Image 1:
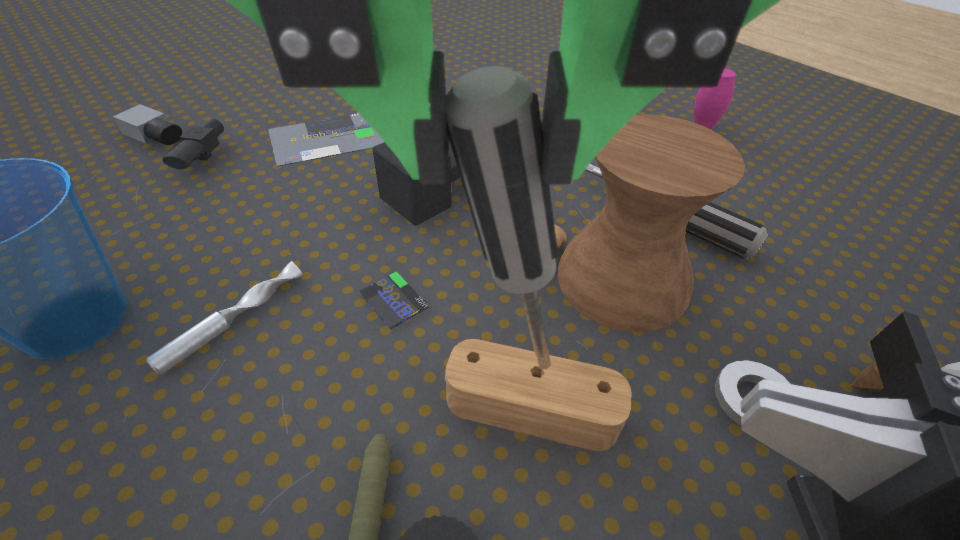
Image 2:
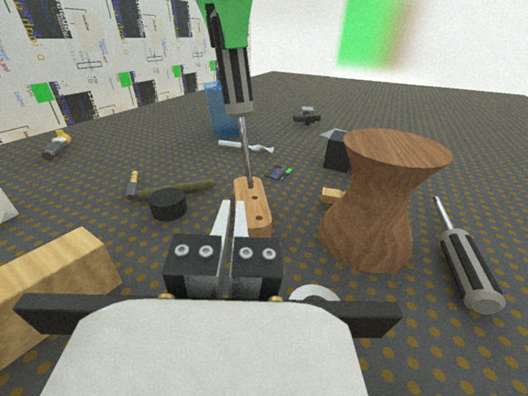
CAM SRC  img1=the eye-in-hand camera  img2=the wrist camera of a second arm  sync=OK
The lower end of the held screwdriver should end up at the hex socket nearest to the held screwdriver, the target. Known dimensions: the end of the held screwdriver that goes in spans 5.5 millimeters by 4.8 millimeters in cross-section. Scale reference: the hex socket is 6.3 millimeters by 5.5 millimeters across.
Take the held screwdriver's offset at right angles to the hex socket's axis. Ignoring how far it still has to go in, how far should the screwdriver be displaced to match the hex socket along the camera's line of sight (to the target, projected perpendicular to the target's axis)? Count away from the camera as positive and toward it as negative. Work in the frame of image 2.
+3 mm
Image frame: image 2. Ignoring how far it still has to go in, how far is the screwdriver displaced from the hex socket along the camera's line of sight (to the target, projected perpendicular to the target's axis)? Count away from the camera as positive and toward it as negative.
-3 mm
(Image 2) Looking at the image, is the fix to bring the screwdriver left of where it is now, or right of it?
The fix is to bring it right.
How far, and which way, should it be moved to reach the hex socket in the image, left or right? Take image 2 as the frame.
3 mm right
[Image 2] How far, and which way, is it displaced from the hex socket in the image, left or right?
3 mm left
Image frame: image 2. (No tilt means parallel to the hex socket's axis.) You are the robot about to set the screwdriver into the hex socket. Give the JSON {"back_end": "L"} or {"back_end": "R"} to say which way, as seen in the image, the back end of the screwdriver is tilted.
{"back_end": "L"}
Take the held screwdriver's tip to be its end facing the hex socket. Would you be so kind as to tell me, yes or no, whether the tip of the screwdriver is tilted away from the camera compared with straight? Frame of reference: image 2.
No
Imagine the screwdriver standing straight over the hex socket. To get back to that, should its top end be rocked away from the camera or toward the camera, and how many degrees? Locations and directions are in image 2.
Toward the camera, 11 degrees.
